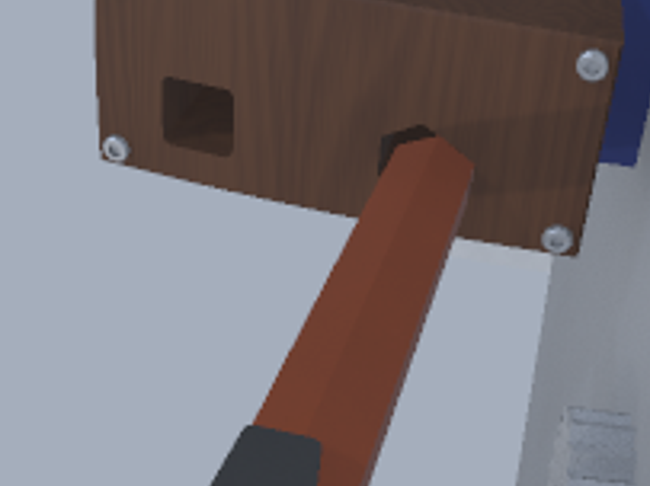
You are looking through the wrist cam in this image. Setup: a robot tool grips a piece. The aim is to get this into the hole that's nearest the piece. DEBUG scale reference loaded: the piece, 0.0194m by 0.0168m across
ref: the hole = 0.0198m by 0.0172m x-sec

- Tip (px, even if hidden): (433,172)
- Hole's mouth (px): (417,163)
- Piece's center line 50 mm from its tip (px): (371,316)
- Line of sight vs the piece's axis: 33 deg
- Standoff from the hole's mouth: 4.0 mm
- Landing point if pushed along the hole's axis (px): (436,162)
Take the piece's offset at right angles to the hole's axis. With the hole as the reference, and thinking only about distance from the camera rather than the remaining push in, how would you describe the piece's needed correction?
Further from the camera
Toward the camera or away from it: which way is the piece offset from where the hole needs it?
Toward
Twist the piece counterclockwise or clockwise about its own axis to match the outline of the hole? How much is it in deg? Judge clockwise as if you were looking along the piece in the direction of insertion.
Counterclockwise, 3 deg
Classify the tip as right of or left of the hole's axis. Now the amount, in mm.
Right, 3.8 mm
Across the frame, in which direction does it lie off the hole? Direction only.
right
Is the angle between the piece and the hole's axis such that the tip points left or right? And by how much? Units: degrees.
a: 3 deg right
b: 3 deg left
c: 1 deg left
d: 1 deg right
a
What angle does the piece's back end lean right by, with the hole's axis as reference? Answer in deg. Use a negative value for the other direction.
-3
